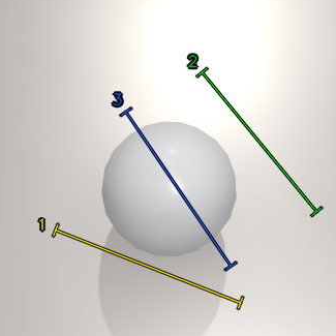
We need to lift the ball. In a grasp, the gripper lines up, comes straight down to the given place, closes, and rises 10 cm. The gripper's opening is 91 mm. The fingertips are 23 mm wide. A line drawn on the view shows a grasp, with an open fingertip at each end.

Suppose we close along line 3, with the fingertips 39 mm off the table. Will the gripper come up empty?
No
